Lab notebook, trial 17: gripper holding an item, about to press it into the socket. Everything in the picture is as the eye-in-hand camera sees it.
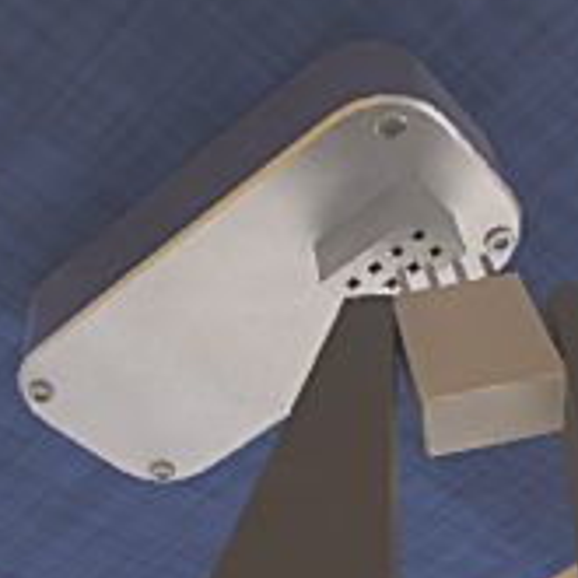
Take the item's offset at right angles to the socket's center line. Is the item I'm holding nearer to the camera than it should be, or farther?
It's farther than it should be.

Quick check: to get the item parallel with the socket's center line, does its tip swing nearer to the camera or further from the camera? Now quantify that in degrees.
Nearer, 7°

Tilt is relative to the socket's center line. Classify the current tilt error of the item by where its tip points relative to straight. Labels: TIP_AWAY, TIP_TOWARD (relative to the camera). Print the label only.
TIP_AWAY

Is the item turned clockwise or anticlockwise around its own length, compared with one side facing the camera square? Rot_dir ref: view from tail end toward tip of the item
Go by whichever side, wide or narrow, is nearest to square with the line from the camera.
Clockwise

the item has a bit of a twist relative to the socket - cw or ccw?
cw

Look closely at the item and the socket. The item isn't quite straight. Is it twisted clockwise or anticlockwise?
clockwise
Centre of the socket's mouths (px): (394, 268)
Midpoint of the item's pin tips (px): (442, 275)
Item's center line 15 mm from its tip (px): (469, 346)
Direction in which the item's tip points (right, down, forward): [-0.19, -0.41, 0.89]
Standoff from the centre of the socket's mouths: 2.6 mm
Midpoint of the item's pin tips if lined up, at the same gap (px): (398, 281)
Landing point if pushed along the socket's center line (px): (438, 263)
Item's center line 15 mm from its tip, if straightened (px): (471, 358)
